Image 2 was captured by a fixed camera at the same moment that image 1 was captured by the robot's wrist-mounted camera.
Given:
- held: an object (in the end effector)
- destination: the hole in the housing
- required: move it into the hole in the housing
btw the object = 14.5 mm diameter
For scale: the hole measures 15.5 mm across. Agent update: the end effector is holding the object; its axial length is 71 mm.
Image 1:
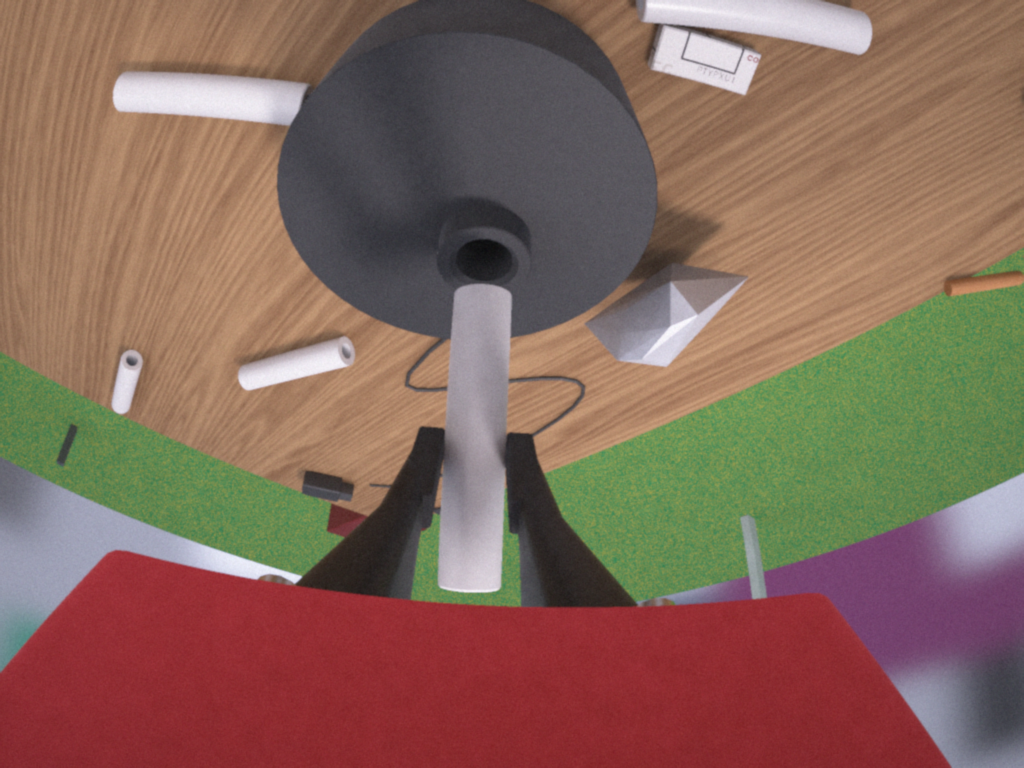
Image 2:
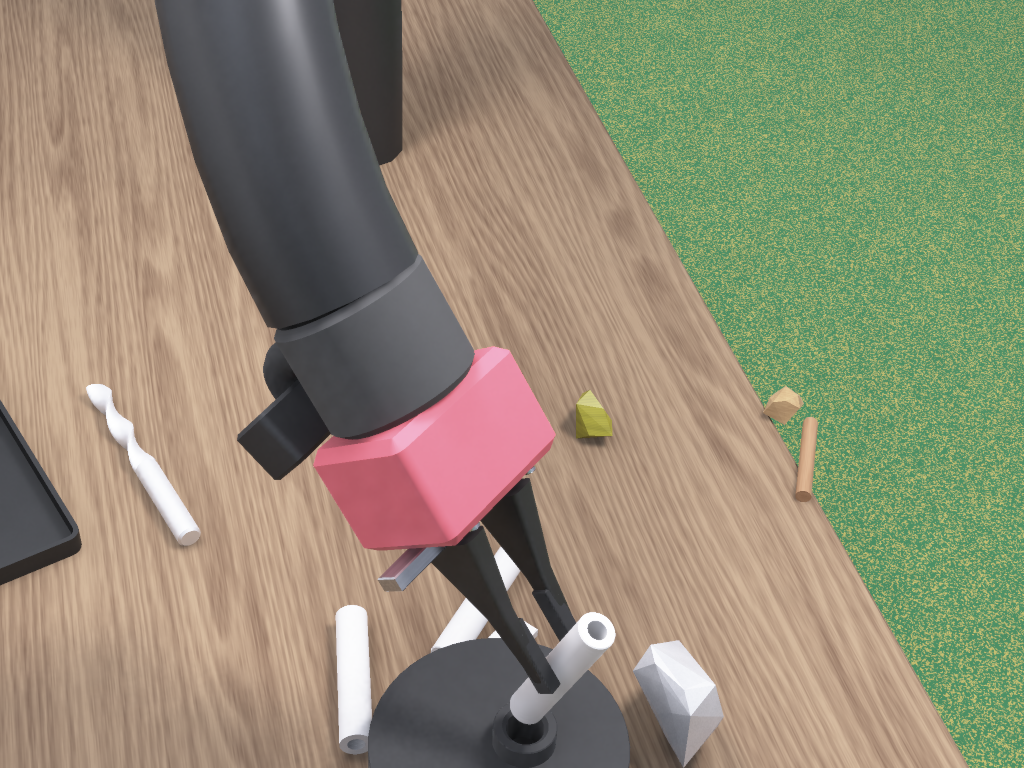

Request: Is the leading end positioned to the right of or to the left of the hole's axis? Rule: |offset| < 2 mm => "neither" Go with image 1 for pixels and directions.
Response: neither
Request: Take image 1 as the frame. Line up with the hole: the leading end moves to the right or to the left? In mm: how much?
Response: 0 mm
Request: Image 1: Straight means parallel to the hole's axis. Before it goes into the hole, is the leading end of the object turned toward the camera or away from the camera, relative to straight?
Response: toward
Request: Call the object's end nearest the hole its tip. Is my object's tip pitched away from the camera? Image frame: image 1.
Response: No.
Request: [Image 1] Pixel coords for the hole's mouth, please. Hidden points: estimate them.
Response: (483, 264)
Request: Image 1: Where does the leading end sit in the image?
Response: (483, 295)
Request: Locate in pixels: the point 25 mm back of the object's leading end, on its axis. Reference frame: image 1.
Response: (477, 392)
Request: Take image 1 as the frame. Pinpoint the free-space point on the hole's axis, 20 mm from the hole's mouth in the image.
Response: (479, 319)
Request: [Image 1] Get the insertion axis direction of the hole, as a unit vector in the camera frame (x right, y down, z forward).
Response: [0.02, -0.82, 0.57]
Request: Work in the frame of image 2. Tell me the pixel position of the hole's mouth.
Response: (525, 725)
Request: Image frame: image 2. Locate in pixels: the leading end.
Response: (527, 706)
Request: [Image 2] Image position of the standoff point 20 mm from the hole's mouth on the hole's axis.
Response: (528, 695)
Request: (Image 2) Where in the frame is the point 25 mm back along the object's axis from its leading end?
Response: (550, 681)
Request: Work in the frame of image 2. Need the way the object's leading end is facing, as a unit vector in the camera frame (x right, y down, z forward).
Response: [-0.35, 0.55, 0.76]
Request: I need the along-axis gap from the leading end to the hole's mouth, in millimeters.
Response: 12 mm
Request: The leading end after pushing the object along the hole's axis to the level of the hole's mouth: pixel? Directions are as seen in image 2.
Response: (525, 724)
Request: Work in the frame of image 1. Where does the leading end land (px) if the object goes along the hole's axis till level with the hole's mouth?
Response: (485, 263)
